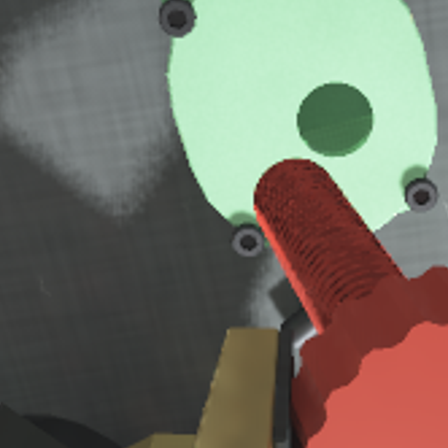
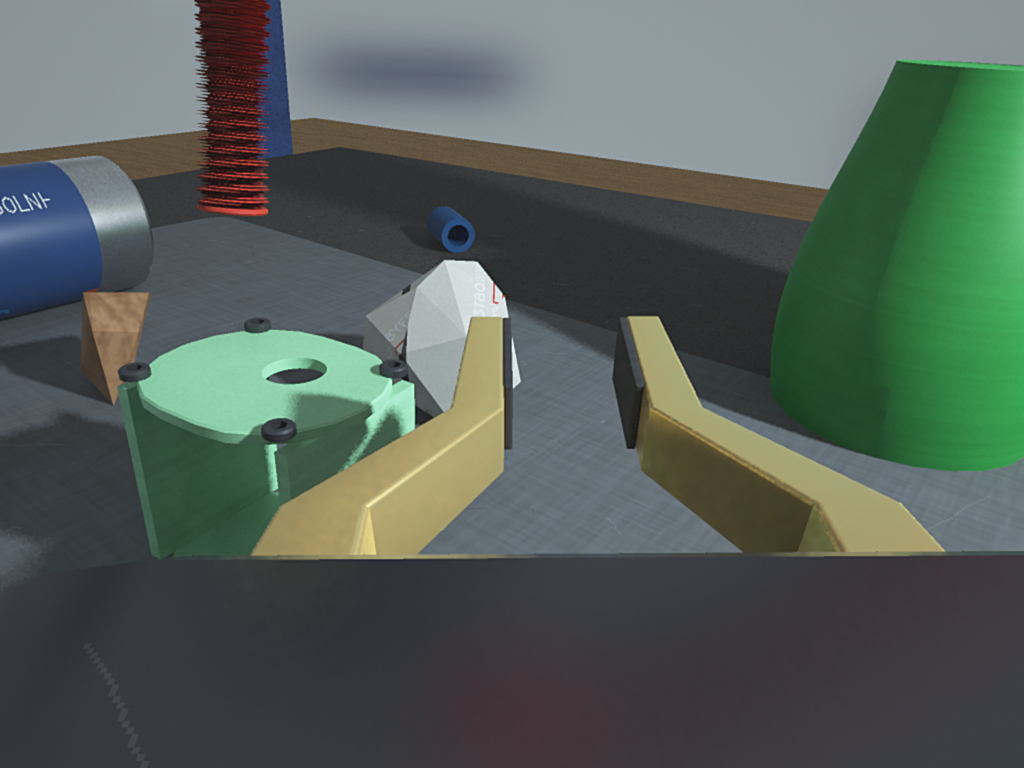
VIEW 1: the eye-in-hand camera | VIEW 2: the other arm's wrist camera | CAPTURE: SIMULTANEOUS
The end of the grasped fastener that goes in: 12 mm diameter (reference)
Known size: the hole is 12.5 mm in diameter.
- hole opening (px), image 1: (335, 120)
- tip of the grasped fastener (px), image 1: (293, 197)
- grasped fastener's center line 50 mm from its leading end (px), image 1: (392, 352)
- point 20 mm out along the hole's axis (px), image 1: (345, 167)
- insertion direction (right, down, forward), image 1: [-0.09, -0.56, 0.82]
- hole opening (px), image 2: (294, 370)
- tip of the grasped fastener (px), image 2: (233, 211)
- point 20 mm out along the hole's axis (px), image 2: (285, 273)
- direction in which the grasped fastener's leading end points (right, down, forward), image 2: [-0.11, 0.95, 0.29]
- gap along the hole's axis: 32.5 mm
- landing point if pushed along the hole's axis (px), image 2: (253, 381)
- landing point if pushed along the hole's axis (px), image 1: (283, 116)

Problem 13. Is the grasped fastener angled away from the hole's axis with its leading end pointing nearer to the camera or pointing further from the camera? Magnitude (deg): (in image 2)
nearer, 8 degrees

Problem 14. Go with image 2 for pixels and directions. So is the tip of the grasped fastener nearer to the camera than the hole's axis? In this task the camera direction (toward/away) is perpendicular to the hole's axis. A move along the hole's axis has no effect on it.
yes

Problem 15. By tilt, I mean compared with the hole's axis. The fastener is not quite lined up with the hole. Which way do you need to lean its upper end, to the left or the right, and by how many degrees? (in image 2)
To the left, 6°

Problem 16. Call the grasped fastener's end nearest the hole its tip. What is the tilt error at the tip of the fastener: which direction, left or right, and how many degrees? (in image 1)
Left, 10°

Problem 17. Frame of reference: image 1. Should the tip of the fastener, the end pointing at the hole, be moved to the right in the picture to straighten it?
Yes
